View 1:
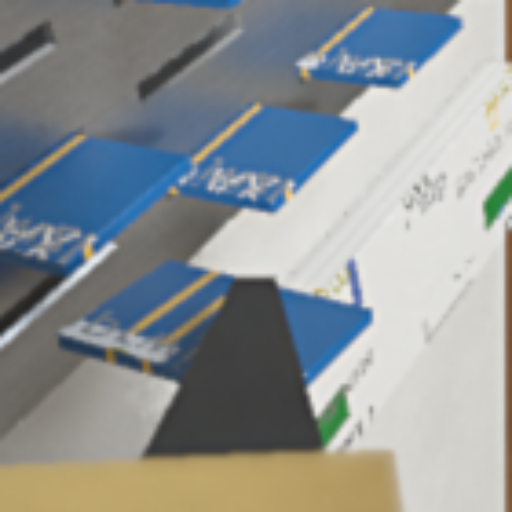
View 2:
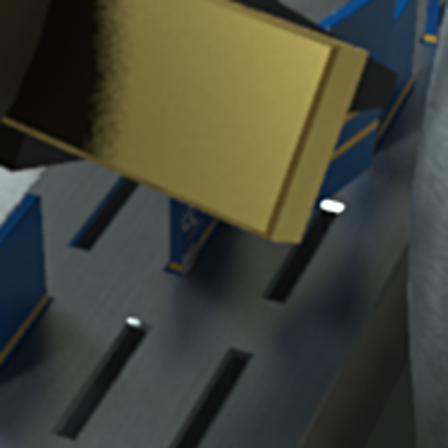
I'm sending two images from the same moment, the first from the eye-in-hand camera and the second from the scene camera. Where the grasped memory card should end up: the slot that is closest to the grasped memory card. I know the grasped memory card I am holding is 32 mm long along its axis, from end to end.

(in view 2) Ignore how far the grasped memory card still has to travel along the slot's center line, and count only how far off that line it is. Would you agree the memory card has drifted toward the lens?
No

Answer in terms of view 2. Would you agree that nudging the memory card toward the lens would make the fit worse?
No

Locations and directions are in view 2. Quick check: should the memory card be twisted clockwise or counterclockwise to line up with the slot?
counterclockwise

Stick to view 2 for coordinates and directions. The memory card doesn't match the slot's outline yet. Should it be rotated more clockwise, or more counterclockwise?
It should be rotated more counterclockwise.

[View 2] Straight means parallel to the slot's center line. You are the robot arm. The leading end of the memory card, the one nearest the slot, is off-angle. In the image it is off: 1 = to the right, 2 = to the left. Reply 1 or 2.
2

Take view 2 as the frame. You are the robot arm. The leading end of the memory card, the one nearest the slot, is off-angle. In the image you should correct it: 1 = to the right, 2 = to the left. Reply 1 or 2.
1

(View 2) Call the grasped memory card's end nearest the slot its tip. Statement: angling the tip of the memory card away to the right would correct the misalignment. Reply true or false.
true

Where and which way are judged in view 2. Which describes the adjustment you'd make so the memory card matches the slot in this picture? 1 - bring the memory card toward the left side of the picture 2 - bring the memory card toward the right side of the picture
1

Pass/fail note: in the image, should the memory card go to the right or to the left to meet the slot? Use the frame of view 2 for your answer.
To the left

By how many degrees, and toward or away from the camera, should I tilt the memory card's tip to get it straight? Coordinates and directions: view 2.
3 degrees, away from the camera.

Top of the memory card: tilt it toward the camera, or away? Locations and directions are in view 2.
Toward
